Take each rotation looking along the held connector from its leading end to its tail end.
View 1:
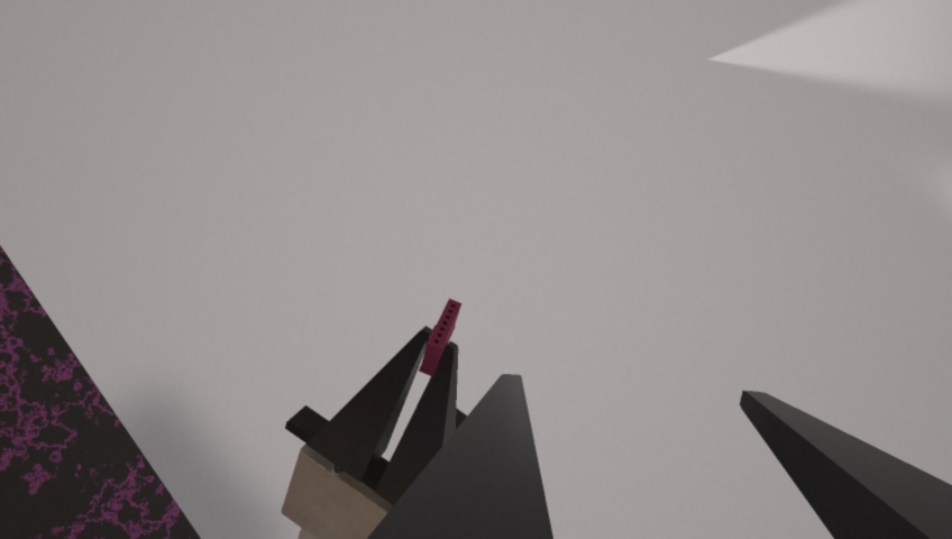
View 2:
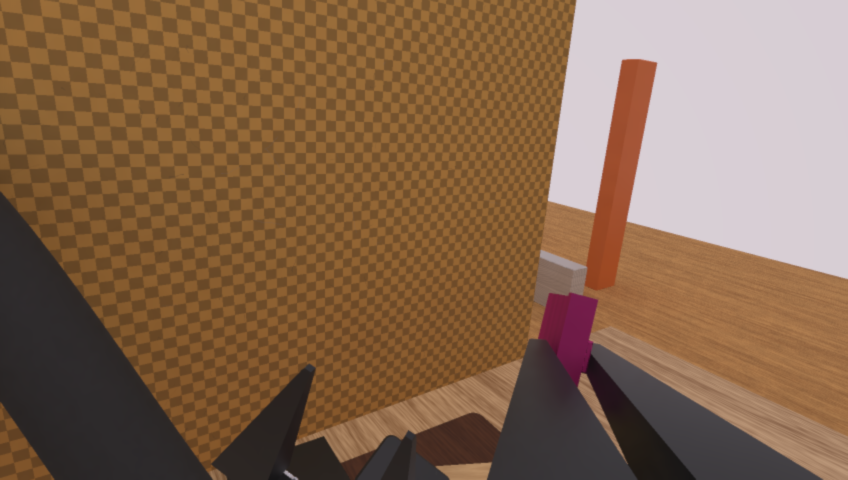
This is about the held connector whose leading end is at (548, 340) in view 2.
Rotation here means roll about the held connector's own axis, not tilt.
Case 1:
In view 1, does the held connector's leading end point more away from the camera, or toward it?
Toward
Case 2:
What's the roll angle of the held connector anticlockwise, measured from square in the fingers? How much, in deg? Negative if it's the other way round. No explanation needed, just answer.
11
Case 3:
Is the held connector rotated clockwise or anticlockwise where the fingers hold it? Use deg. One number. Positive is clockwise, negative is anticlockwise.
-11
